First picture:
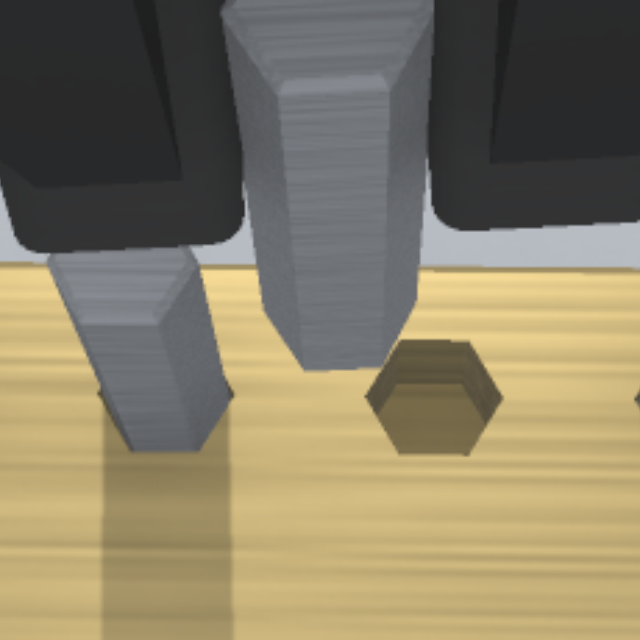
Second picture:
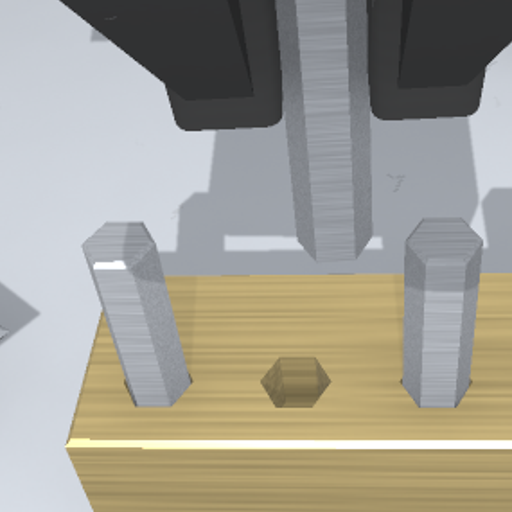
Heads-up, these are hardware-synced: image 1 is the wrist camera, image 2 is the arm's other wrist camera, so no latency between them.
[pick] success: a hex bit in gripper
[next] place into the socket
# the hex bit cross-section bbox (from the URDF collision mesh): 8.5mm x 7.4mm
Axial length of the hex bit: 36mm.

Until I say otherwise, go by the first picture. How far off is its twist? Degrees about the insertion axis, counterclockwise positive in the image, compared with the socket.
+4
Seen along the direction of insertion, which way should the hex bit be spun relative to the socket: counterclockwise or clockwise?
It should be spun clockwise.
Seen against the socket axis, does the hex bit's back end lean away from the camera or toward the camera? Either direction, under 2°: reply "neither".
neither
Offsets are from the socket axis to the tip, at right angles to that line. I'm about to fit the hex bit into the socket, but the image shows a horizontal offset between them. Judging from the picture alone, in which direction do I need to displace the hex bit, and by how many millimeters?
Right, 6.0 mm.
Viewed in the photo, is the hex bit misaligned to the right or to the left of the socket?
Left
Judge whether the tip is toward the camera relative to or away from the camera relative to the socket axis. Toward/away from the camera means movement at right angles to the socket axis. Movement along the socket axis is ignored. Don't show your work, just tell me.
toward
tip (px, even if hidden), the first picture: (339, 309)
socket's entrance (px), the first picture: (434, 397)
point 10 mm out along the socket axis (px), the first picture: (439, 351)
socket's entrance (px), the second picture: (295, 381)
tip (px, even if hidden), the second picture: (335, 241)
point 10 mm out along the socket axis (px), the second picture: (289, 332)
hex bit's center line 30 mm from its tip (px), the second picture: (321, 7)
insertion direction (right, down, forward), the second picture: [0.06, 0.71, 0.70]
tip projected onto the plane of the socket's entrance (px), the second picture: (342, 369)
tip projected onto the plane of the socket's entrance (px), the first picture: (343, 424)
